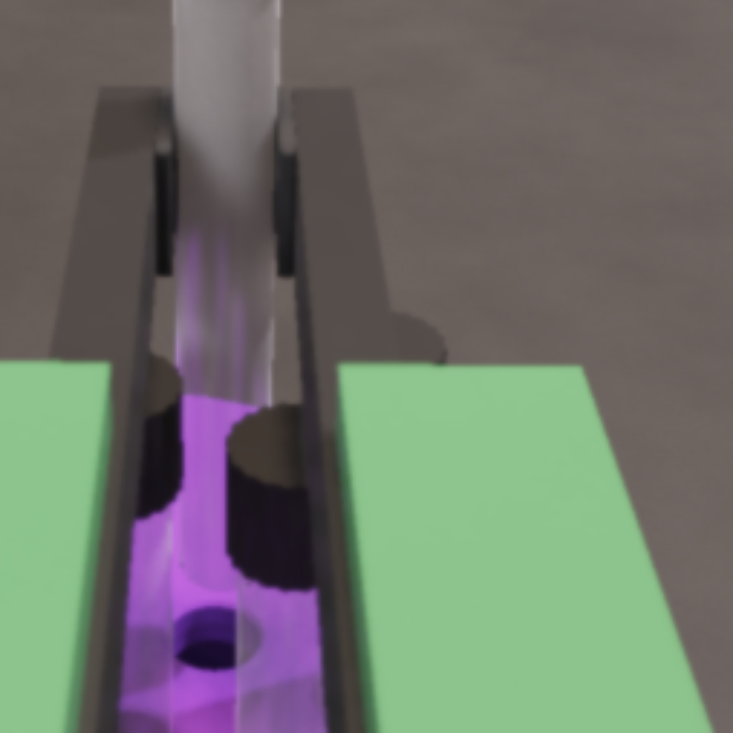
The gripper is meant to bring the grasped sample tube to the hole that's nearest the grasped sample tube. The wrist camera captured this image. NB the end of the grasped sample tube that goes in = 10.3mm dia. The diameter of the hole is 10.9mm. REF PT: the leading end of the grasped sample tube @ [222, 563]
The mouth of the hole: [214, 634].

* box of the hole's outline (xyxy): [168, 603, 259, 668]
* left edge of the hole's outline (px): [167, 634]
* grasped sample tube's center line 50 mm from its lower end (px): [225, 173]
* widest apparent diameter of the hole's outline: 92 px
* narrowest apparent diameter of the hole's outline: 65 px
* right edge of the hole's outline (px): [260, 635]
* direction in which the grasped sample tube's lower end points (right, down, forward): [0.00, 0.91, 0.41]
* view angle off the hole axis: 47 degrees
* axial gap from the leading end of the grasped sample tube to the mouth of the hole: 10.5 mm
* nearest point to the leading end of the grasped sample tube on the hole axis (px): [214, 563]
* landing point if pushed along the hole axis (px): [222, 635]
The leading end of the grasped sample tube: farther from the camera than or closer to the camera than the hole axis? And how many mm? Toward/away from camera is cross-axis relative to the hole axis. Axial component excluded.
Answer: 0.0 mm
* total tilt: 0 degrees
